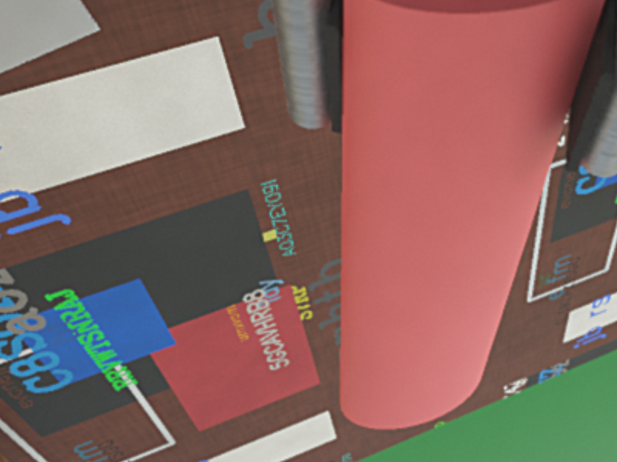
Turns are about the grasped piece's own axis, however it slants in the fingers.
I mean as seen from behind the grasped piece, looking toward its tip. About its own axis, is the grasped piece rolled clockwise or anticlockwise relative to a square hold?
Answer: anticlockwise
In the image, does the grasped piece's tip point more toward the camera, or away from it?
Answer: away
